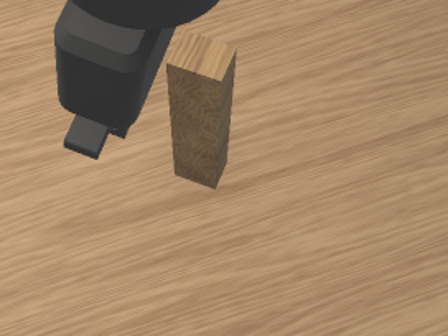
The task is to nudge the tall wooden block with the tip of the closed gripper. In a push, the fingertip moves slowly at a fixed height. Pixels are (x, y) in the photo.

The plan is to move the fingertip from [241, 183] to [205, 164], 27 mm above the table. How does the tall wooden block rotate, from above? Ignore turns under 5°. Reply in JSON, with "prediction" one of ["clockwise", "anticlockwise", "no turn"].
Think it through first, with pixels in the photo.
In the photo, it goes mostly left.
The center of mass is at [201, 120]. Projected to the push's height, it's at [200, 149].
The push's line passes below the center of mass.
Pushing left, below the center of mass, turns it clockwise.
Answer: {"prediction": "clockwise"}
